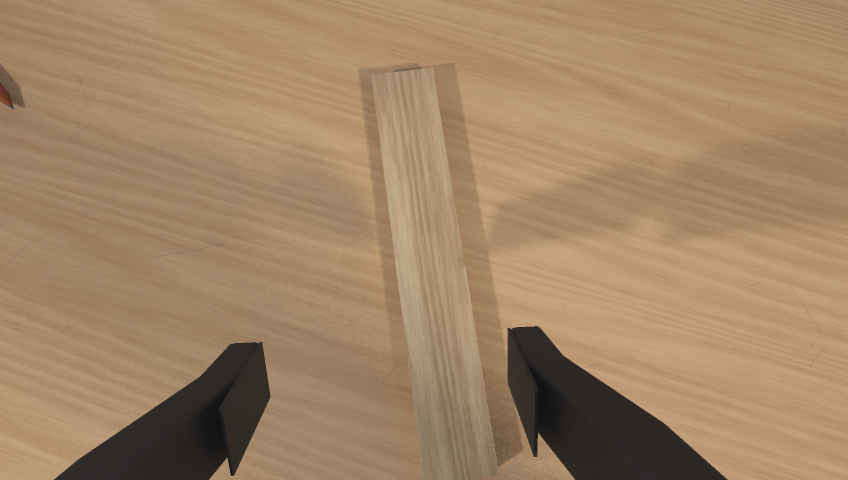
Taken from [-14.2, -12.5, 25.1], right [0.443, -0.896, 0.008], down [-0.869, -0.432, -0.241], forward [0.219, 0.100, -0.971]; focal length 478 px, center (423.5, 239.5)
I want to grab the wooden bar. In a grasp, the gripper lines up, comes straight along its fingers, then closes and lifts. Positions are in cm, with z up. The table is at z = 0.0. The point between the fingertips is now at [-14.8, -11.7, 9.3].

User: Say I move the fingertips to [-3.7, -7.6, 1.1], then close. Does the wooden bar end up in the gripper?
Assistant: Yes

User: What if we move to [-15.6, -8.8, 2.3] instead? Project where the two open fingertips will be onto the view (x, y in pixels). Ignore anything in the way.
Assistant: [252, 353] and [417, 343]

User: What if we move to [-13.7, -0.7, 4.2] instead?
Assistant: [106, 232] and [277, 223]

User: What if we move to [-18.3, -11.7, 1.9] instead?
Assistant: [278, 436] and [447, 426]

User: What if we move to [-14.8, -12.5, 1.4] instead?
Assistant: [333, 373] and [494, 364]

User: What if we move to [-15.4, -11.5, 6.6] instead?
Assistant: [276, 381] and [482, 369]

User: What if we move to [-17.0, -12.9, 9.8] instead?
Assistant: [258, 458] and [516, 442]

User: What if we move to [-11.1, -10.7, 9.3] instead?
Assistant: [299, 256] and [526, 244]

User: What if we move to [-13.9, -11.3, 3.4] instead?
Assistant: [312, 343] and [485, 333]
